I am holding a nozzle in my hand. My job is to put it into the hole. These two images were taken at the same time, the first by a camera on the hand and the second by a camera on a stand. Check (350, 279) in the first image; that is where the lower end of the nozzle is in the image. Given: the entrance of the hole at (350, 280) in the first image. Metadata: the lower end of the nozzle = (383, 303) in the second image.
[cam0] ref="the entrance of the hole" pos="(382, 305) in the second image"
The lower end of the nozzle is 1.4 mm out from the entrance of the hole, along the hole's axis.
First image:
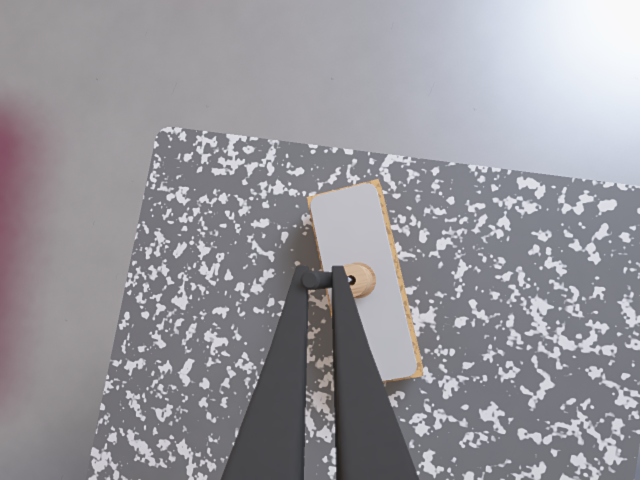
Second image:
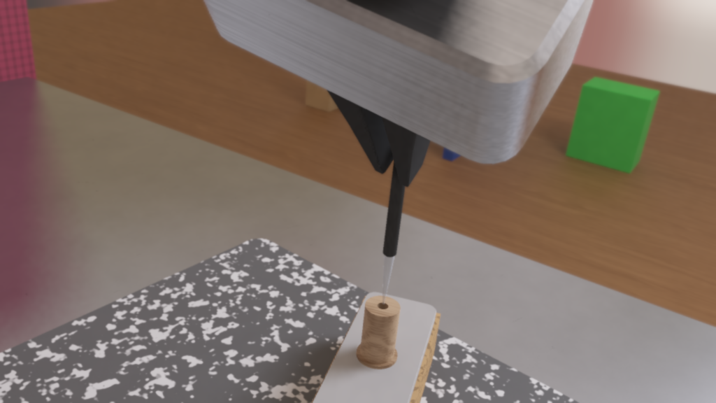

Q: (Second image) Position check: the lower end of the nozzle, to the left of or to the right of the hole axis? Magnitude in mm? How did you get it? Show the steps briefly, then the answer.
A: Leading end at (383, 303), hole at (382, 305)
Gap along the axis ≈ 1.4 mm
Pushed straight in, it lands at (383, 305)
Its miss has a component of 0.2 px to the right
Scale that way ≈ 1.83 px/mm
Offset = 0.2 / 1.83 = 0.1 mm
Answer: 0.1 mm right
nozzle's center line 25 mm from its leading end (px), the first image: (343, 279)
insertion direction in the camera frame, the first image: [0.21, 0.08, 0.97]
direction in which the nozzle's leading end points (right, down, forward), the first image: [0.21, 0.08, 0.97]
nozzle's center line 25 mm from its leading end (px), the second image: (388, 264)
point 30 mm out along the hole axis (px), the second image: (388, 258)
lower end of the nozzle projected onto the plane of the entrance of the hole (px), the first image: (350, 279)
